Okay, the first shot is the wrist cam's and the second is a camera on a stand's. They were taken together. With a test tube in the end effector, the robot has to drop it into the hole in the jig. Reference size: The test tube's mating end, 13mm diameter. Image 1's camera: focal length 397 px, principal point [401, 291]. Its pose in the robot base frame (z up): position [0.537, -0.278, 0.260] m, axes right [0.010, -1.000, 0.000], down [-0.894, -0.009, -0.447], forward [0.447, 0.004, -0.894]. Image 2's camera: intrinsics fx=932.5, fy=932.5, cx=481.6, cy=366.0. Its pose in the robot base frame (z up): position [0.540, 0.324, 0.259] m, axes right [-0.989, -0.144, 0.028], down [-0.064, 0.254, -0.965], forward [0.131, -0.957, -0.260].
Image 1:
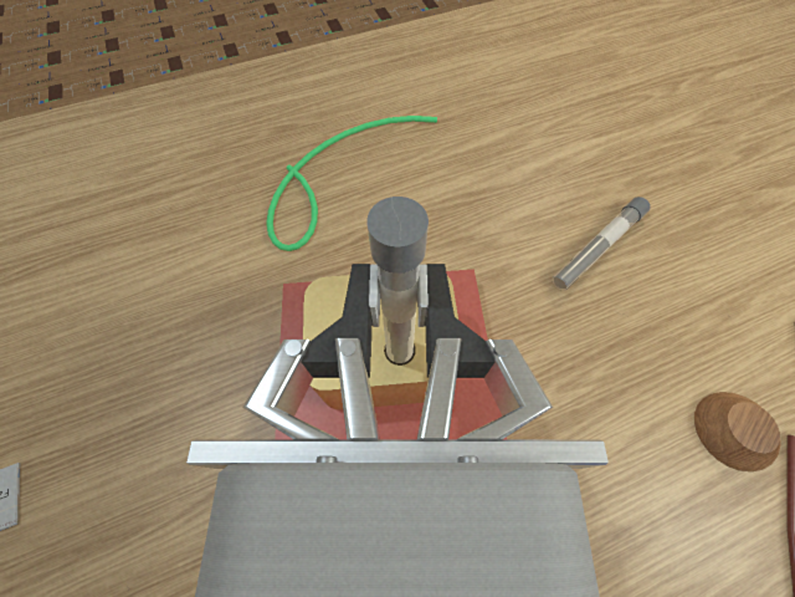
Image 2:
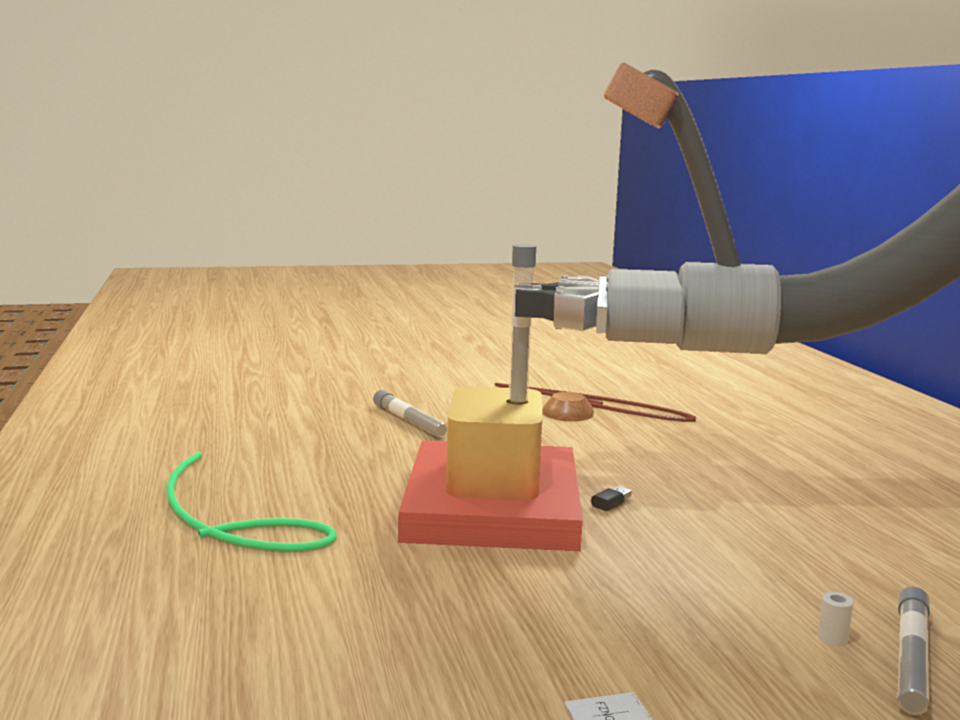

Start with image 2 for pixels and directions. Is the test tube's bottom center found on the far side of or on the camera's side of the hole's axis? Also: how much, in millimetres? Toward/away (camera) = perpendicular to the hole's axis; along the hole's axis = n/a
0 mm
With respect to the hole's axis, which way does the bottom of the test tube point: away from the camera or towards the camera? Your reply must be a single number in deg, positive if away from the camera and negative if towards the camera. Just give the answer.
0
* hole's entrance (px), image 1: [399, 350]
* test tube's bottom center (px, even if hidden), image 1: [399, 350]
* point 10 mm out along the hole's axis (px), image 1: [399, 343]
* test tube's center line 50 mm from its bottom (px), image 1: [399, 308]
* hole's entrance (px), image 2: [517, 401]
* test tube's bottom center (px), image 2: [518, 400]
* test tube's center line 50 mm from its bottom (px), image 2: [521, 327]
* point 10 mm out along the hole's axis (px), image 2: [517, 387]
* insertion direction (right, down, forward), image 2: [-0.03, 0.97, 0.26]
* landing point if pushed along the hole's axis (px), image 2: [518, 401]
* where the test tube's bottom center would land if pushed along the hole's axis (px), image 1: [399, 351]
